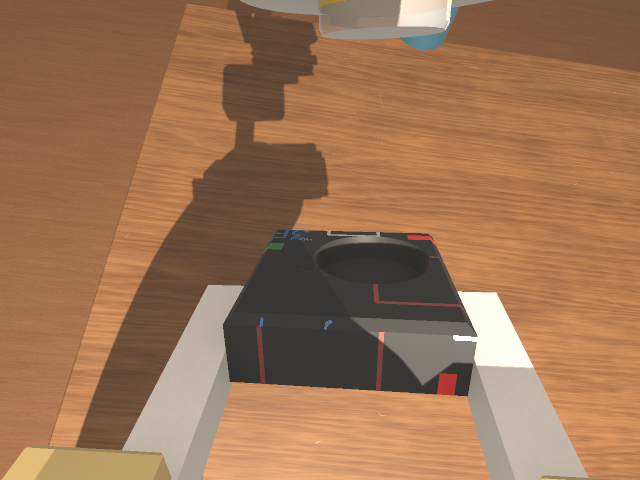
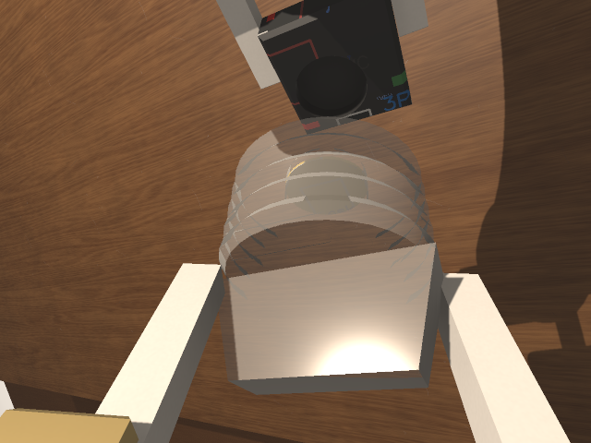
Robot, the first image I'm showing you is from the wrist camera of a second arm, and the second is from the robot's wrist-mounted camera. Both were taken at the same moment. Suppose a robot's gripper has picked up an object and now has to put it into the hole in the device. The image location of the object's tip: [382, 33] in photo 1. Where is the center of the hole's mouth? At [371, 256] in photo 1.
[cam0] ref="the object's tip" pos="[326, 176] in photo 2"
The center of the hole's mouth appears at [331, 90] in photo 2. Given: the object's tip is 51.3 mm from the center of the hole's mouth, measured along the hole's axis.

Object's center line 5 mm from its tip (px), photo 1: [383, 5]
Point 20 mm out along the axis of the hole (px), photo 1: [375, 180]
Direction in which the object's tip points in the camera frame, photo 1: [0.03, 0.93, 0.38]
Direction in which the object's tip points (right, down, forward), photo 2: [0.05, -0.80, 0.60]
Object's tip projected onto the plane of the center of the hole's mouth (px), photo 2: [329, 85]
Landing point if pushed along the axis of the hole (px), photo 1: [372, 260]

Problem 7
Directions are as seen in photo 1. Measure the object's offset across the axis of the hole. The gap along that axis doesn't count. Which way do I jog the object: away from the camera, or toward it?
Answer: away

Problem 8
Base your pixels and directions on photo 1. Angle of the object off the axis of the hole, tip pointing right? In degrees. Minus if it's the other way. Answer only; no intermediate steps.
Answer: 1
